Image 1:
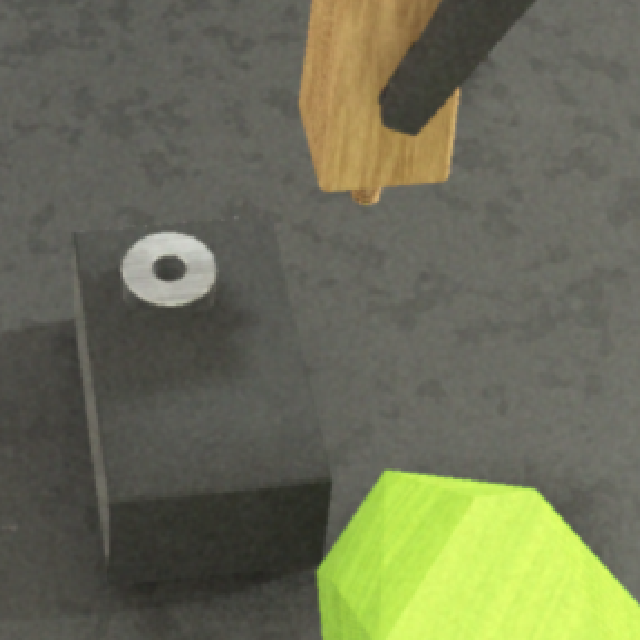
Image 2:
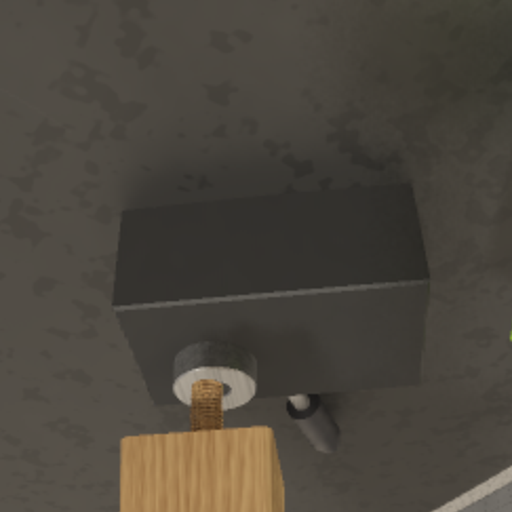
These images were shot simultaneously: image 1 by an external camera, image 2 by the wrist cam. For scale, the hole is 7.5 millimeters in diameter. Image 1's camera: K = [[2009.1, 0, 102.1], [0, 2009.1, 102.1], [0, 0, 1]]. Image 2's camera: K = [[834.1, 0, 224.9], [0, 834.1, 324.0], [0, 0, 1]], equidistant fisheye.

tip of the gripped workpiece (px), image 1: (365, 194)
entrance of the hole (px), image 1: (169, 267)
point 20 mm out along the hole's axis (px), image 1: (171, 202)
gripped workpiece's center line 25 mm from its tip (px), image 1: (376, 107)
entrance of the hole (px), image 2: (214, 390)
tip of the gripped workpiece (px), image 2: (206, 386)
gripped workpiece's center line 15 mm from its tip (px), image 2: (206, 459)
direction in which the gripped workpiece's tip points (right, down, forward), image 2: [-0.01, -0.81, 0.58]
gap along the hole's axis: 22.7 mm
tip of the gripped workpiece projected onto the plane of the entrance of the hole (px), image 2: (208, 290)
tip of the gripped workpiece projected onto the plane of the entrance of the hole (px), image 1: (355, 267)
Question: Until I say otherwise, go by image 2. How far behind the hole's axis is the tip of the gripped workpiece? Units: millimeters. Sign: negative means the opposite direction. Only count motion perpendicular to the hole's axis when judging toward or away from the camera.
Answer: -39.1
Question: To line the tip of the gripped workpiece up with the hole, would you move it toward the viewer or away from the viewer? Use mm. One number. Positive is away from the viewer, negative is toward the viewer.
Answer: +39.1
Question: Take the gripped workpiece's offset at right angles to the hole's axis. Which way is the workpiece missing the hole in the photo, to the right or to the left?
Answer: It's missing it to the left.
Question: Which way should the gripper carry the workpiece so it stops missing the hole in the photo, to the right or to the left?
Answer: It should carry it to the right.
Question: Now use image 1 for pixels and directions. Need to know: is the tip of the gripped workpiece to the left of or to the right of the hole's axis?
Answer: right
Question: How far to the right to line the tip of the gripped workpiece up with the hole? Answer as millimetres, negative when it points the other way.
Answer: -38.9
